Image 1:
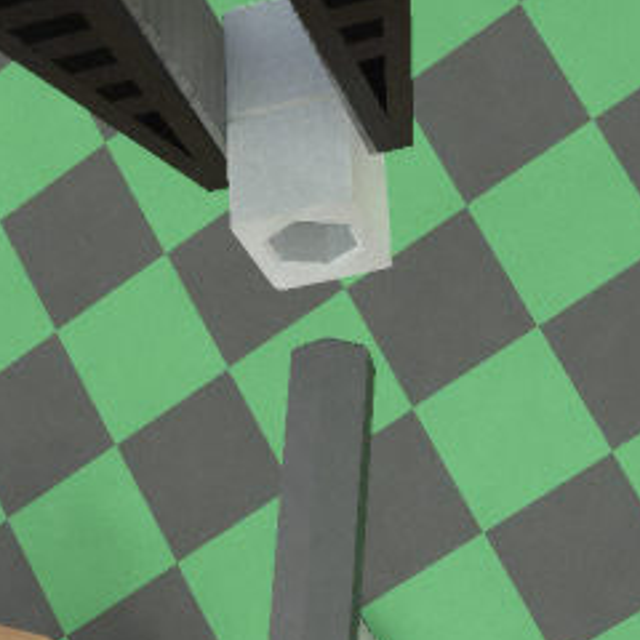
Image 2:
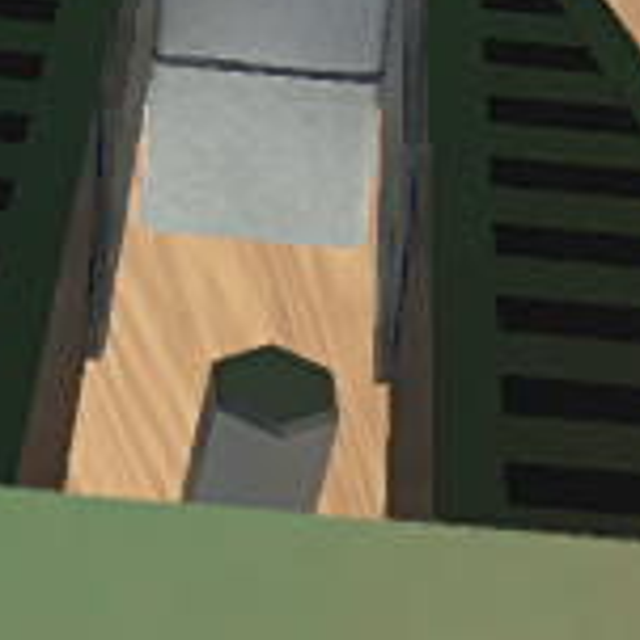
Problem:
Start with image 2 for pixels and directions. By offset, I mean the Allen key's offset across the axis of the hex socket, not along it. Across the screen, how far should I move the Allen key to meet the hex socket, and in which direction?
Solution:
2.3 mm to the left

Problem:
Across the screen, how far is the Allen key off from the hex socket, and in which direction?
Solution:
2.3 mm to the right

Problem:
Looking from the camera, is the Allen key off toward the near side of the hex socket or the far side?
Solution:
Near side

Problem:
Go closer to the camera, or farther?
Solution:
Farther.

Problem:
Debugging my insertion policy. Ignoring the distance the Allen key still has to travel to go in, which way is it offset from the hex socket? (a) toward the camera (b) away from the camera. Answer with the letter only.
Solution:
a

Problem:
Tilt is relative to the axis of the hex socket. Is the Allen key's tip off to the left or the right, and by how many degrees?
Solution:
The right, 6.3°

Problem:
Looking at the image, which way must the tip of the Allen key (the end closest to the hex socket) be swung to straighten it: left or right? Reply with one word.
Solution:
left

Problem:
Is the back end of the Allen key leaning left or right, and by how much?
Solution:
Left, 6.3°
